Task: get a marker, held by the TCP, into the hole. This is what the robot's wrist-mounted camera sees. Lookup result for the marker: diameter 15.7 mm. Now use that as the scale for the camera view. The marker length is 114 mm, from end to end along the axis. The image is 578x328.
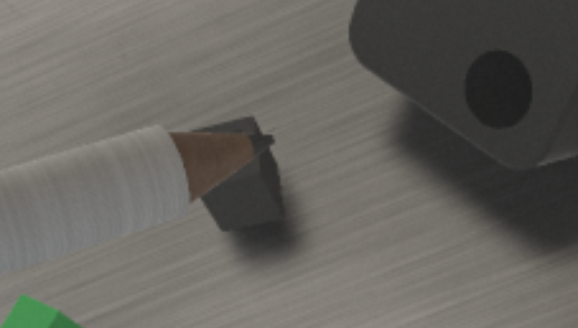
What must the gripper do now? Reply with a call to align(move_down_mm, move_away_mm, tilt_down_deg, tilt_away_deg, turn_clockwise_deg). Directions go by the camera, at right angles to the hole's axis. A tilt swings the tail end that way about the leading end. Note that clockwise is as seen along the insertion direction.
align(-0.9, 0.7, -5, -21, 0)

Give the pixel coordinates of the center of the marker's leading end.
[272, 139]

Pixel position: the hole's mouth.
[497, 89]

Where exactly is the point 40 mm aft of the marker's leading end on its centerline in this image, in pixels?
[49, 207]

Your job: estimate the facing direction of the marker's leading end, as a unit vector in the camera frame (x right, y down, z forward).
[0.91, -0.29, 0.31]

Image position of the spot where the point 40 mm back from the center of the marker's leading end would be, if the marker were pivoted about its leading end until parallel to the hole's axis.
[81, 177]

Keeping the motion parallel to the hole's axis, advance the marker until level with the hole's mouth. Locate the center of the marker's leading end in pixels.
[501, 93]
